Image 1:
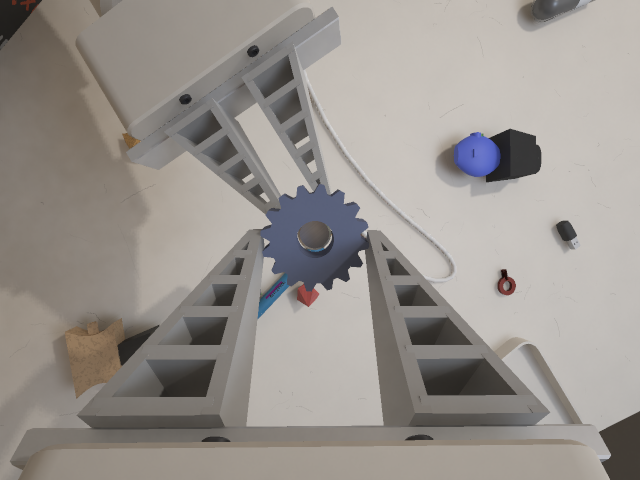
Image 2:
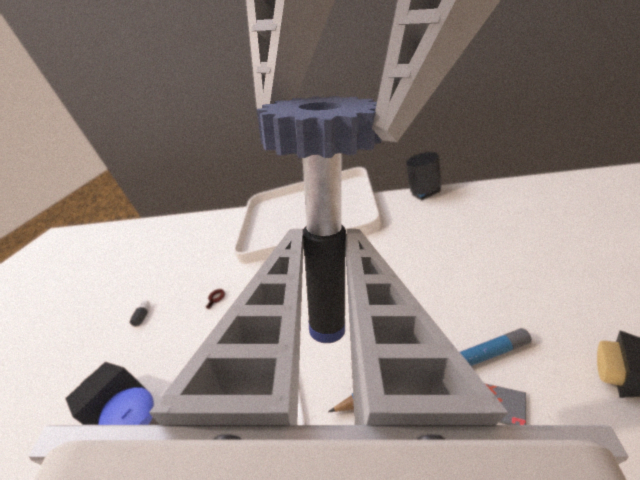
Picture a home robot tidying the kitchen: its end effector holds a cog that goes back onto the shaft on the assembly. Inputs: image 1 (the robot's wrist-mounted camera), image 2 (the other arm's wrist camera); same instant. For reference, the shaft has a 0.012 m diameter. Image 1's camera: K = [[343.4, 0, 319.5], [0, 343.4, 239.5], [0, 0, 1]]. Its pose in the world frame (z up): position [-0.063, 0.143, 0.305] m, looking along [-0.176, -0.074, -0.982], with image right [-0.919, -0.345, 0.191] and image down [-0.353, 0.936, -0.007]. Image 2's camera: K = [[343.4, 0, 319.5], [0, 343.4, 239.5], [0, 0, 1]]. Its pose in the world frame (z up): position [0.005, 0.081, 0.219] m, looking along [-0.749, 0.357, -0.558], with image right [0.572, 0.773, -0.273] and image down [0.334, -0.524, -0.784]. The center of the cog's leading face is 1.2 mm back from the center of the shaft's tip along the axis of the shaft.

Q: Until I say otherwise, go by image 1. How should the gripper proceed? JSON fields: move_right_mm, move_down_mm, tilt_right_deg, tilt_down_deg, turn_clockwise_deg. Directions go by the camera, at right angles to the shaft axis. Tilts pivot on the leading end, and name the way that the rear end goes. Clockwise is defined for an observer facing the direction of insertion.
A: {"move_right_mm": -0.1, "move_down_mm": 0.0, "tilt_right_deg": 0, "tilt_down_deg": 0, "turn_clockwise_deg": 0}
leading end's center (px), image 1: (314, 234)
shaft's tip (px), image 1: (314, 234)
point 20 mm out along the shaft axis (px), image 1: (315, 245)
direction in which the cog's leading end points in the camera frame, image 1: [-0.03, -0.19, 0.98]
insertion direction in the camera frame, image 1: [-0.03, -0.19, 0.98]
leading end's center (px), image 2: (321, 139)
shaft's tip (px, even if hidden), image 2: (321, 143)
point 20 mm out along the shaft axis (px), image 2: (319, 69)
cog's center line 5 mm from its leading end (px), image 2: (320, 122)
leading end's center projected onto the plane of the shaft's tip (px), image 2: (321, 143)
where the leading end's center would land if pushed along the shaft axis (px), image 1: (314, 234)
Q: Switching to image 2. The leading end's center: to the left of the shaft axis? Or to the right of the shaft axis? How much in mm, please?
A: 0 mm
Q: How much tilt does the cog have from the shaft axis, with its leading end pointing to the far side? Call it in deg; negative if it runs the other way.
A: 0
